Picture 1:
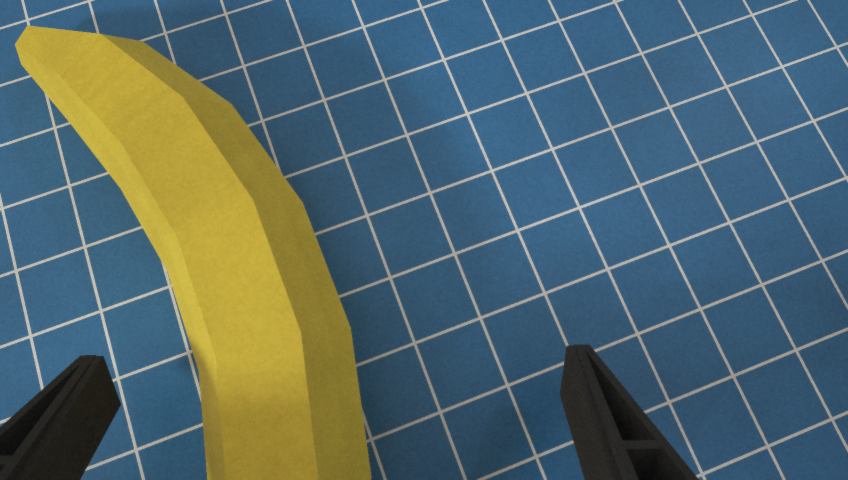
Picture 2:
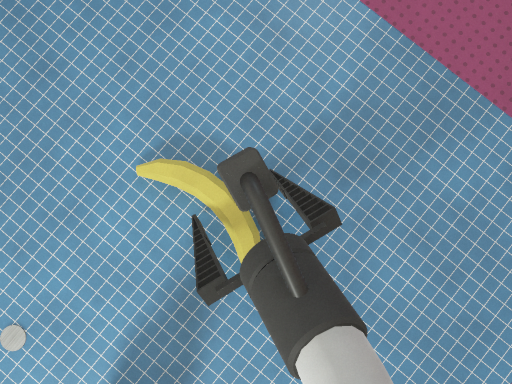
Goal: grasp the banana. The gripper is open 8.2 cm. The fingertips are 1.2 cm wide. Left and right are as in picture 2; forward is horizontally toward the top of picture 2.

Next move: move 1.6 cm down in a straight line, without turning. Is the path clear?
No.
